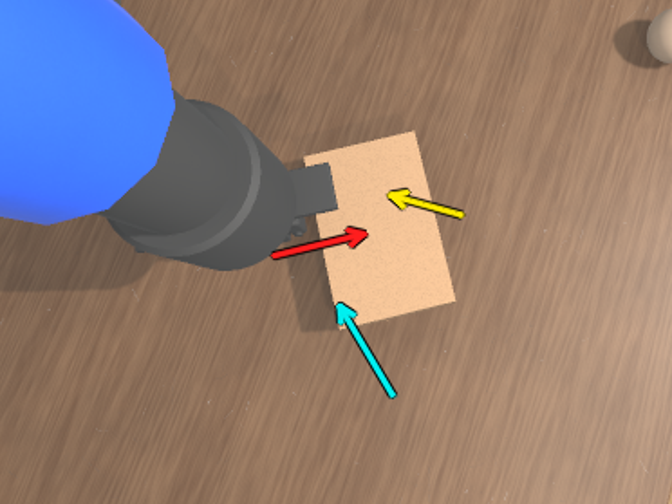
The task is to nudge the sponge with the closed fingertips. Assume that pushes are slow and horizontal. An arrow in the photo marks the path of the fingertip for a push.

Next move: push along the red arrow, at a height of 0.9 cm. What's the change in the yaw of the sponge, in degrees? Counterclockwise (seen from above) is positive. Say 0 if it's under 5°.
0

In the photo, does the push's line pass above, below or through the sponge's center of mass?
Through it

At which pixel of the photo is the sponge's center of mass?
(380, 231)

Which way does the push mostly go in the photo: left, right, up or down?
right
